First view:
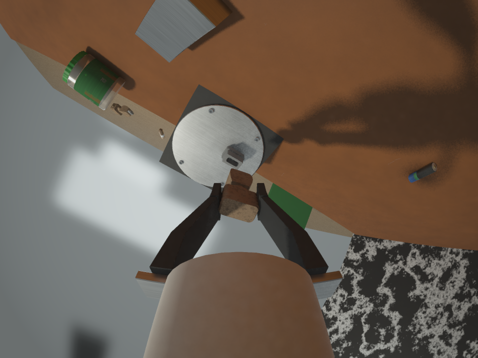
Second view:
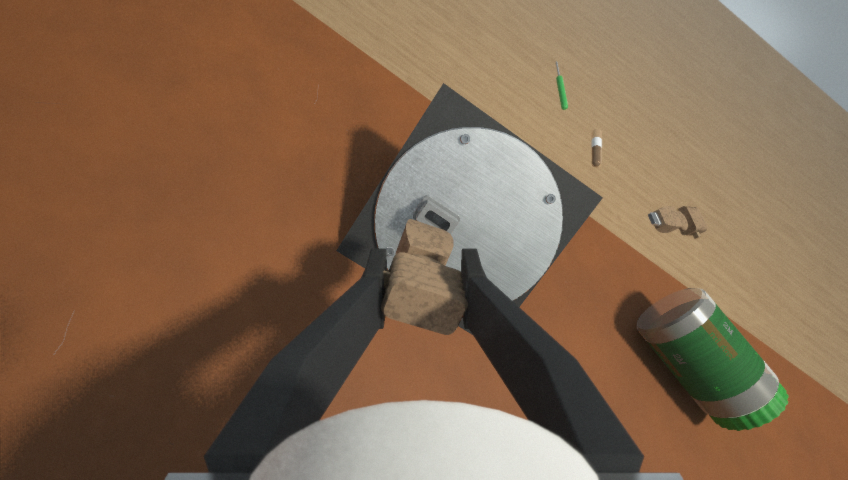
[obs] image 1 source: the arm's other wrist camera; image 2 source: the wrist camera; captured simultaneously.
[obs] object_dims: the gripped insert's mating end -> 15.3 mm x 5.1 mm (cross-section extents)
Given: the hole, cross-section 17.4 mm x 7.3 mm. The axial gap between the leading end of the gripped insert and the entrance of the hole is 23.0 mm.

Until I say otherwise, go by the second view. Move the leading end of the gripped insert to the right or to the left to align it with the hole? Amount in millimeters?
right, 9 mm
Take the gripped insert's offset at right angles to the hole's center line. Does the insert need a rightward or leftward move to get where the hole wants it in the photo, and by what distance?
Rightward, 9 mm
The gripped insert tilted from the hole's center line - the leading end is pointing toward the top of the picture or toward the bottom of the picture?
up
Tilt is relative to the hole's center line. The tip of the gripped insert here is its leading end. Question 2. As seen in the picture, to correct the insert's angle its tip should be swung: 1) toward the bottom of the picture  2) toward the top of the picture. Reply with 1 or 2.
1
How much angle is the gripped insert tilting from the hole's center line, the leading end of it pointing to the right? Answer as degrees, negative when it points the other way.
1
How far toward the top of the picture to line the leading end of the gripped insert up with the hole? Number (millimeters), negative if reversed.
-1
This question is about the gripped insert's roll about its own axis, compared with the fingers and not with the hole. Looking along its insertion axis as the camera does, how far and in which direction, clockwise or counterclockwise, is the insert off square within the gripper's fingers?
It's 20° clockwise off square in the fingers.
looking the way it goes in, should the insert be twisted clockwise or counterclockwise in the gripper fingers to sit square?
counterclockwise
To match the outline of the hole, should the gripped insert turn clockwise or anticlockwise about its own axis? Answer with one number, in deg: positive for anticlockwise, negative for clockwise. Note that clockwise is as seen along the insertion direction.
-14
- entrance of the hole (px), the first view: [232, 162]
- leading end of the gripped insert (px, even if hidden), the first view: [238, 172]
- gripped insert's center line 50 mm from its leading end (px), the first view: [238, 191]
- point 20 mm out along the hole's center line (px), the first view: [231, 170]
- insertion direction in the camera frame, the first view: [0.02, -0.58, 0.82]
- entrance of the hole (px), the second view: [437, 221]
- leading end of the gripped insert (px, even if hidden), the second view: [424, 227]
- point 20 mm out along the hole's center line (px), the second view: [439, 227]
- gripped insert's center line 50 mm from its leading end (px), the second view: [424, 268]
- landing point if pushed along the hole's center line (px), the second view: [423, 220]
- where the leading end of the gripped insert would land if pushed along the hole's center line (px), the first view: [239, 162]
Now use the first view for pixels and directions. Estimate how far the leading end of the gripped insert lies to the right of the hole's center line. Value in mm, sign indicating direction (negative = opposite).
9
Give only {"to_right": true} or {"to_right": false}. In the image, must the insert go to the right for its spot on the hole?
{"to_right": false}
